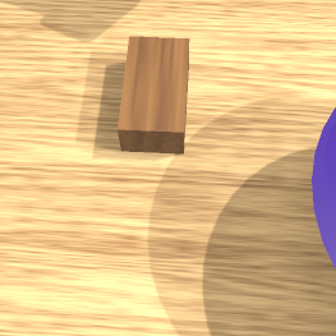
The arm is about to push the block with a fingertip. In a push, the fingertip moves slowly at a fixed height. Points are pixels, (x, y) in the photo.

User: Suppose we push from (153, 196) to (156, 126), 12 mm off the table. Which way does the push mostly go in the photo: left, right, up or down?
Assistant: up

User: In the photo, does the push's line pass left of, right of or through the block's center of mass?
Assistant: Through it

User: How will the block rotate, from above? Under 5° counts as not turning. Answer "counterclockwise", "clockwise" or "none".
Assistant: none
